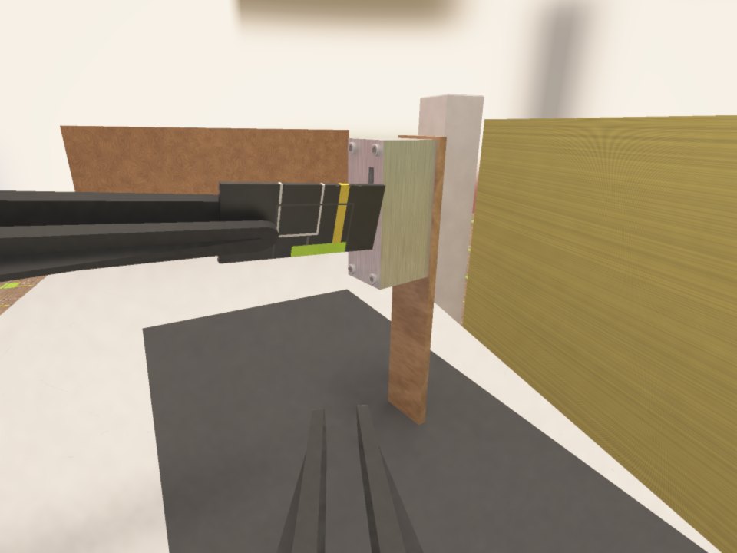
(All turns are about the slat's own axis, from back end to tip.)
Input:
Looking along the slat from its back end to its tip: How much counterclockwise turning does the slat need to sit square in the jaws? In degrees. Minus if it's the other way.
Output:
-27
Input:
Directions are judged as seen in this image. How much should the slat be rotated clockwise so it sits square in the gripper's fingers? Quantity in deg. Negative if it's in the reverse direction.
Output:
27
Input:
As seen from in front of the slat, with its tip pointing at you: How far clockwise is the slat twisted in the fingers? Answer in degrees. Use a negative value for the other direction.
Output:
27
